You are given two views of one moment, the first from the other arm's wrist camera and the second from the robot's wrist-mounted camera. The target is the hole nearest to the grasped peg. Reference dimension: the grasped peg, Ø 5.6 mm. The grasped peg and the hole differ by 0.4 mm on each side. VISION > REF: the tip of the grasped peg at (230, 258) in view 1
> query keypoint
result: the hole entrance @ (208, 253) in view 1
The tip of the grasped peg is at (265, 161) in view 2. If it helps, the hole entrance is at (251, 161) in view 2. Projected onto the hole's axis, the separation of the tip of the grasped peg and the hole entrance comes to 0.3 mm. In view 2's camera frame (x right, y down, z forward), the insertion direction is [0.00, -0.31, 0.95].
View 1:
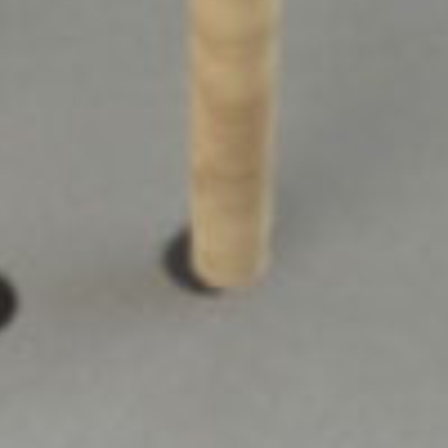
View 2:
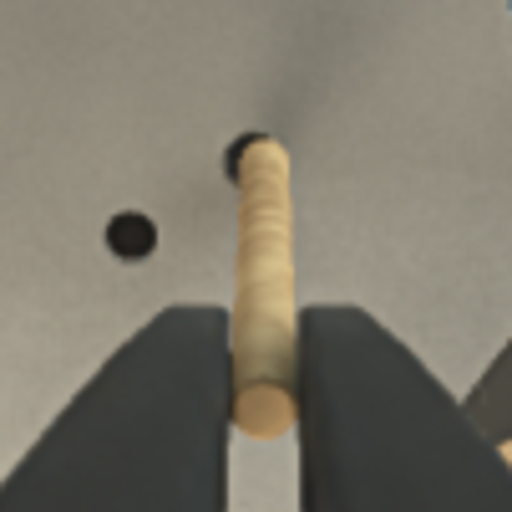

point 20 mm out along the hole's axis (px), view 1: (215, 96)
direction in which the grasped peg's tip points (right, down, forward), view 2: [0.00, -0.37, 0.93]
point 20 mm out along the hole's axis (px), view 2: (249, 204)
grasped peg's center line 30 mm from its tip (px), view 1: (233, 32)
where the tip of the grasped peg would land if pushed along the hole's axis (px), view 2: (265, 161)
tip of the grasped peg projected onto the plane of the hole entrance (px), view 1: (230, 260)

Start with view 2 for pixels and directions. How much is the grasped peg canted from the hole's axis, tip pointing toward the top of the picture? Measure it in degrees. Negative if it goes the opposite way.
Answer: 3
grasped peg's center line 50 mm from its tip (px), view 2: (264, 322)
